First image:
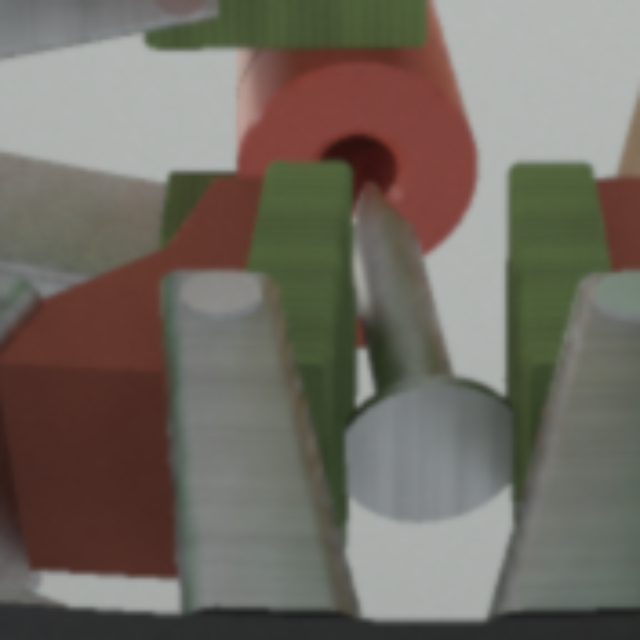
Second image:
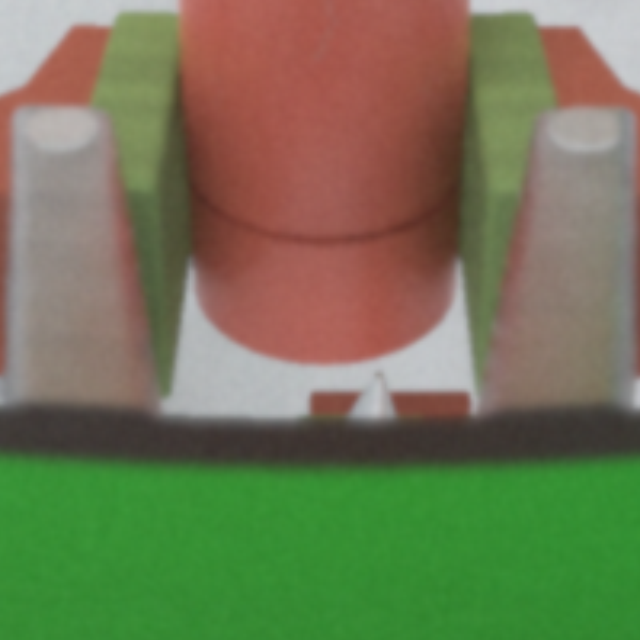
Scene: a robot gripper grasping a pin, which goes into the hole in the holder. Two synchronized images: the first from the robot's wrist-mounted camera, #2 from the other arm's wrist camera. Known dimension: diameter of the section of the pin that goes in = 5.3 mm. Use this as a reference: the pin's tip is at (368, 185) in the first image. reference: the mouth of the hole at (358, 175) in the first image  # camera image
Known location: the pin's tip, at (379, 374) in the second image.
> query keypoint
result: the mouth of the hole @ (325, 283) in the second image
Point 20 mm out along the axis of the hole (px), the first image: (377, 299)
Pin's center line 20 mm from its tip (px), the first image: (405, 344)
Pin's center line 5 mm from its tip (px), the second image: (373, 415)
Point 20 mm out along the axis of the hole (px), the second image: (326, 458)
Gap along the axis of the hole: 10.1 mm
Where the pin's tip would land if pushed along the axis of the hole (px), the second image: (381, 281)
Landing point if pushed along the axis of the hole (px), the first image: (359, 129)
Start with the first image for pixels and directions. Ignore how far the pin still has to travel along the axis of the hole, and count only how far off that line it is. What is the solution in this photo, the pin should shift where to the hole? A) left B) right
A
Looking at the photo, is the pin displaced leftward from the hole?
No
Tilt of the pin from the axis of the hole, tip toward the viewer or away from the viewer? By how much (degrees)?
5° toward
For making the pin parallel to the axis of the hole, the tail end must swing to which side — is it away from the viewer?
No
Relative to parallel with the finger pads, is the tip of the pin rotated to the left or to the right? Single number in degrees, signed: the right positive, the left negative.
-9
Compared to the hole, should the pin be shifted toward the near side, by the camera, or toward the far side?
Toward the far side, 4.3 mm.
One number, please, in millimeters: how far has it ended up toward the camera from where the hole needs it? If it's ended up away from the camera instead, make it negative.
+4.3 mm
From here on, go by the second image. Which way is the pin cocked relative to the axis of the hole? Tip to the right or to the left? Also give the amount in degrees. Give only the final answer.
5° right
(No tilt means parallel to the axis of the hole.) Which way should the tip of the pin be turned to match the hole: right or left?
Left
